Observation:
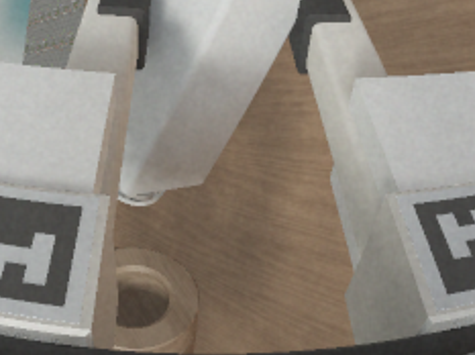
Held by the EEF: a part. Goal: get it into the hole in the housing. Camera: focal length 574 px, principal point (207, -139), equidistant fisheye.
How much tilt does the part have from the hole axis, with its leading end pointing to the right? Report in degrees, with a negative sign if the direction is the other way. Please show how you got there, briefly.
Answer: Leading end at (131, 181)
50 mm back along its center line: (216, 22)
If it were straight, that would be at (129, 6)
The difference has a component of 87.4 px to the right
At about 5.18 px/mm, that's 87.4 / 5.18 = 16.9 mm
Its rear end leans asin(16.9 / 50) = 20° that way, so its leading end points to the left
Answer: -20
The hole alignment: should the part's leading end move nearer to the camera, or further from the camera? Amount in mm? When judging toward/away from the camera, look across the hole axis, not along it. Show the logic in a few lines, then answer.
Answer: Leading end at (131, 181), hole at (133, 295)
Gap along the axis ≈ 25.3 mm
Pushed straight in, it lands at (134, 241)
Its miss has a component of 54.4 px further from the camera
Scale that way ≈ 3.05 px/mm
Offset = 54.4 / 3.05 = 17.8 mm
Answer: Nearer, 17.8 mm
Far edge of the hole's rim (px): (132, 268)
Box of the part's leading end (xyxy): [102, 159, 160, 205]
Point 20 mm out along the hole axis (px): (131, 253)
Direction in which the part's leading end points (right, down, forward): [-0.39, 0.89, 0.24]
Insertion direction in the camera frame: [-0.06, 0.96, 0.28]
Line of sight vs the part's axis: 44 deg
